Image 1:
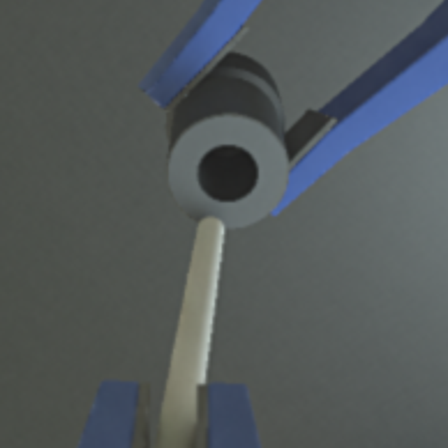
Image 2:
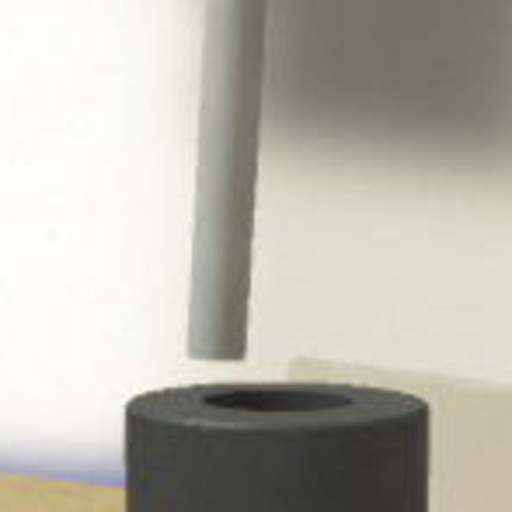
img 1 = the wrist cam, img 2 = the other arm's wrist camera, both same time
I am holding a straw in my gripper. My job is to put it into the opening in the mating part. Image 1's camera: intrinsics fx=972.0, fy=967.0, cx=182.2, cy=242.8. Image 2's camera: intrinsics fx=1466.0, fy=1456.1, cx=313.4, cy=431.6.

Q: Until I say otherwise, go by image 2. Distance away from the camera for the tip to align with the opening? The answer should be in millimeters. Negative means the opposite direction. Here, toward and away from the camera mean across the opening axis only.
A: -10

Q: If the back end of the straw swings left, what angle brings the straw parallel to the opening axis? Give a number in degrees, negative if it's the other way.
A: 3

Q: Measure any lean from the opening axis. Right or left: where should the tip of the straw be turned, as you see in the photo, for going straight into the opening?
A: right

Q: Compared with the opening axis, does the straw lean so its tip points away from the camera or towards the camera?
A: Towards

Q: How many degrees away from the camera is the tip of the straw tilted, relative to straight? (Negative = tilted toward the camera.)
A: -2°

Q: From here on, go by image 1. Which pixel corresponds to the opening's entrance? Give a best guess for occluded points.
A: [227, 173]

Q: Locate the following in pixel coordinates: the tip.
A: [210, 229]

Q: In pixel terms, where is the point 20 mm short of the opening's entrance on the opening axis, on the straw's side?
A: [229, 210]

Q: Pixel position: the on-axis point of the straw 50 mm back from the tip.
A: [191, 347]

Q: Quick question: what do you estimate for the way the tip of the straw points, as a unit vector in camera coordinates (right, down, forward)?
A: [0.09, -0.38, 0.92]

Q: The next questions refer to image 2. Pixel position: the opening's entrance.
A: [277, 400]

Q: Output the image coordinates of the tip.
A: [215, 358]

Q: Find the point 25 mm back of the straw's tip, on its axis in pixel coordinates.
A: [232, 66]

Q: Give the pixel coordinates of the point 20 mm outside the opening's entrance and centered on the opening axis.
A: [279, 148]

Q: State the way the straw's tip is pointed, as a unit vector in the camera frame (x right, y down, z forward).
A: [-0.07, 0.99, 0.13]

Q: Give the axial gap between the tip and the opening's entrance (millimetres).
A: 2 mm

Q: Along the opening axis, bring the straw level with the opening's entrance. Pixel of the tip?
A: [215, 383]

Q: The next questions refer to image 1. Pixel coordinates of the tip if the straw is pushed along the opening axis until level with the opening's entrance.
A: [210, 225]

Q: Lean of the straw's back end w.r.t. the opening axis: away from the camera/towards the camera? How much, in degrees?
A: Towards, 1°

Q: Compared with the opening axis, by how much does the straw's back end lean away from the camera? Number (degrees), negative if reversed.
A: -1
